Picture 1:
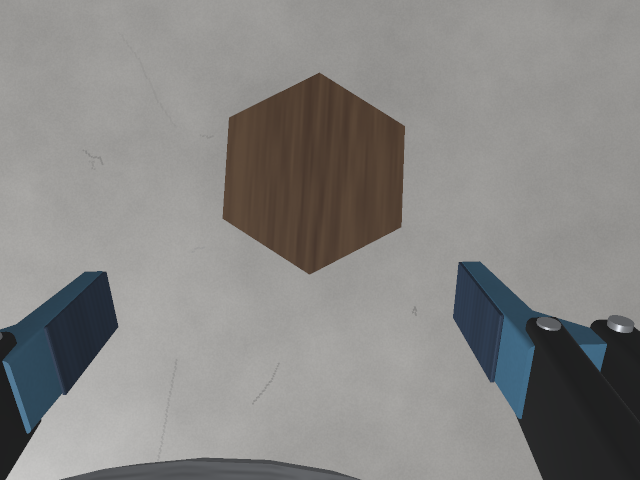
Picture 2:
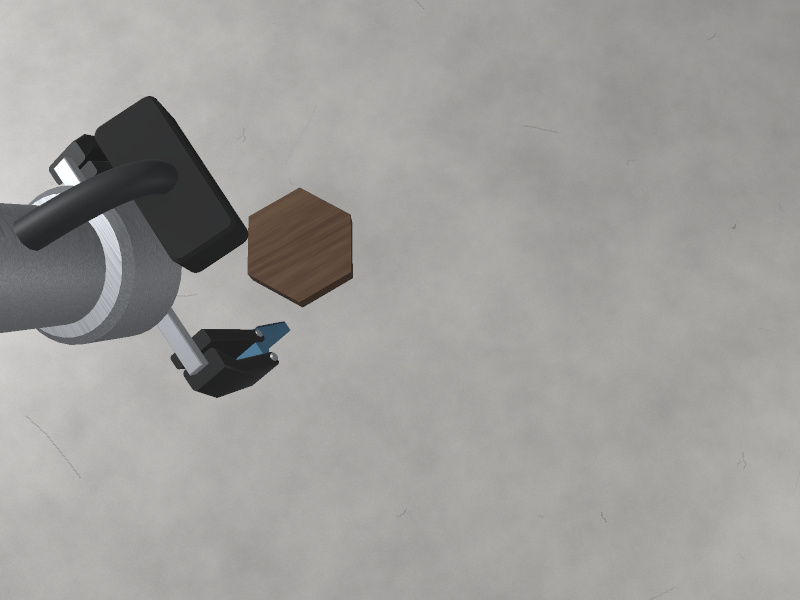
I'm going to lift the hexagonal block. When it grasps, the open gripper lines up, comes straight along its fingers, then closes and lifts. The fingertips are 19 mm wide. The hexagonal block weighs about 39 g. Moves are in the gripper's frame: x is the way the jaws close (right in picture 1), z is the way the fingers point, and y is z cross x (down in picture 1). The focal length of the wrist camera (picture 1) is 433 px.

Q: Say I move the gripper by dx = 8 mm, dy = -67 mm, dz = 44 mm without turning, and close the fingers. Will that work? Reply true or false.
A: false

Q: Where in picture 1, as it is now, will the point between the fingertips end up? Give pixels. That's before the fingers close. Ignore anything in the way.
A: (306, 59)
